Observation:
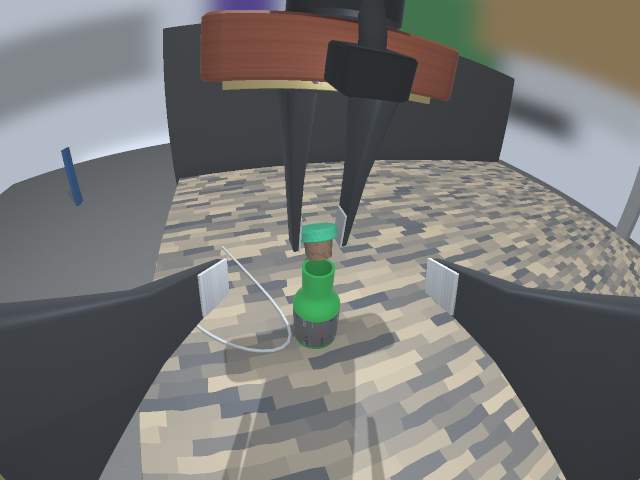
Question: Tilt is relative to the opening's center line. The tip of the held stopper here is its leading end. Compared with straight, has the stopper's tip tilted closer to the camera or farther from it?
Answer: Closer to the camera.
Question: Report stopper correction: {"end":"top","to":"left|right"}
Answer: {"end":"top","to":"right"}
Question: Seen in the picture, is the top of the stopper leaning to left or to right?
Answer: left
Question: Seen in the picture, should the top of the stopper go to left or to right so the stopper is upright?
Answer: right
